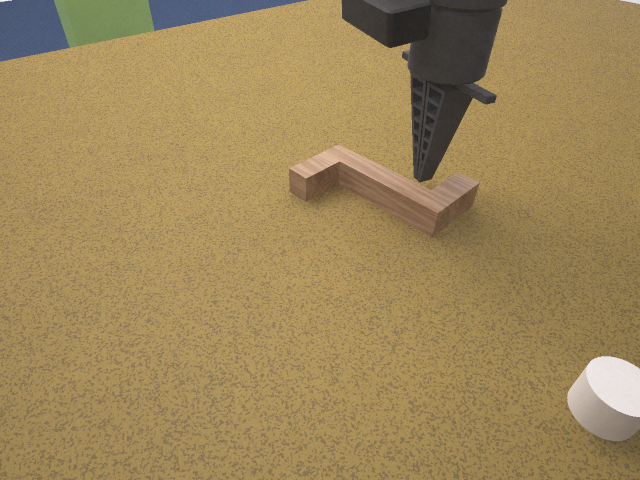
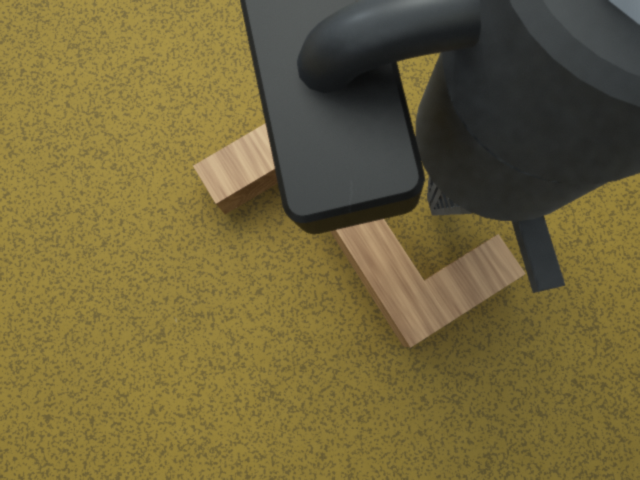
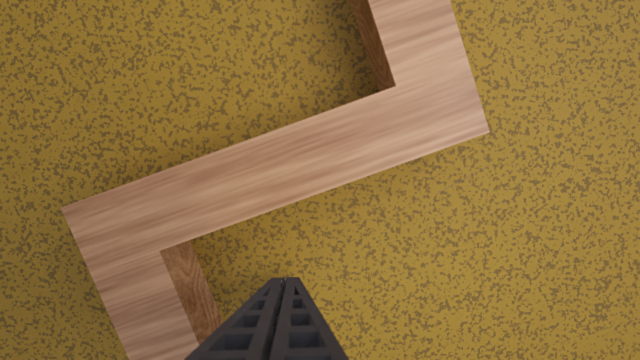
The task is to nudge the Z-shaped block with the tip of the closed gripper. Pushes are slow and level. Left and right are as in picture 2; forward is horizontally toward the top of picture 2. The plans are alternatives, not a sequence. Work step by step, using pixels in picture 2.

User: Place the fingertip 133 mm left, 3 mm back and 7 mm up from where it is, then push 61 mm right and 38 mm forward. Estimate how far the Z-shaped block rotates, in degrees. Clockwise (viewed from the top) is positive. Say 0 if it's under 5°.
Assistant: Center of mass: (354, 223)
Path: (177, 205) to (300, 133)
Looking along the push, its line passes 54 mm left of the center of mass.
Pushing on the left turns it clockwise.
Answer: 32

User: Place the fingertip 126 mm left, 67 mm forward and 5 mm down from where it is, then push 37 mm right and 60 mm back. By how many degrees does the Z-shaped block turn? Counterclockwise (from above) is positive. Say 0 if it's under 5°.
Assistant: Center of mass: (354, 223)
Path: (202, 84) to (268, 191)
Looking along the push, its line passes 28 mm right of the center of mass.
Pushing on the right turns it counterclockwise.
Answer: 8
